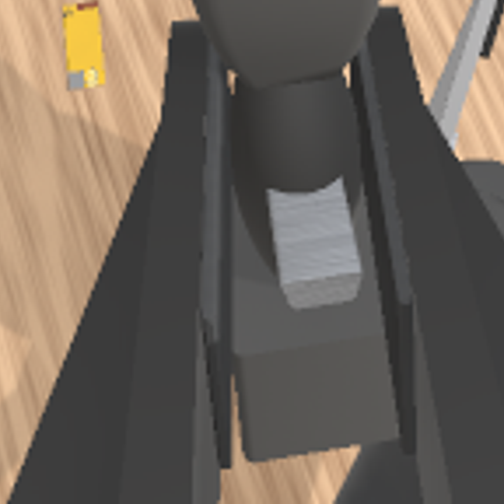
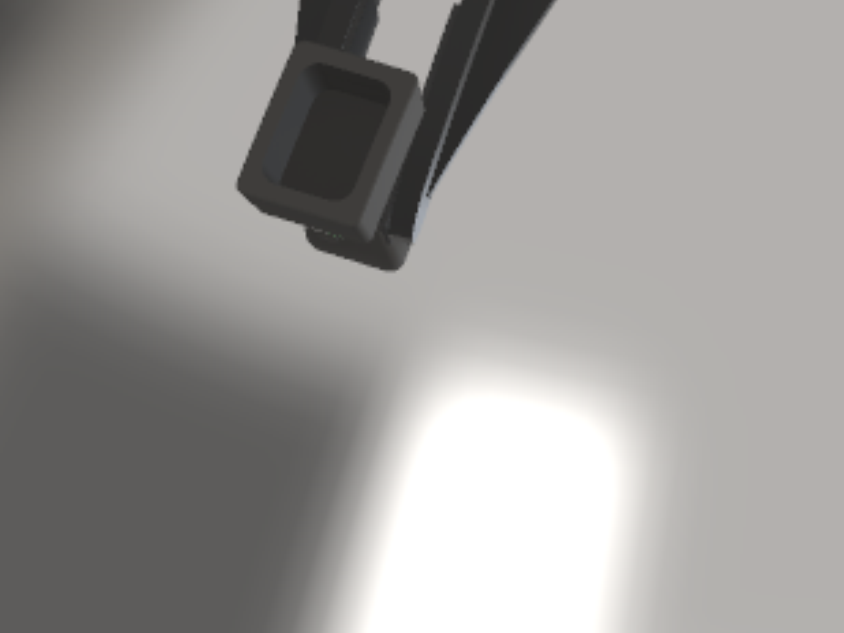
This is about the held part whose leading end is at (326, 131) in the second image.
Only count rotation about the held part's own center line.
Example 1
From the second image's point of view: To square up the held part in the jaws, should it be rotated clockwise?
no
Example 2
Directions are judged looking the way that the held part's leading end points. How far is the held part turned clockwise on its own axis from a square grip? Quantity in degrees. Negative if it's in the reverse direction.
-5
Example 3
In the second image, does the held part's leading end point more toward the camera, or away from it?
toward
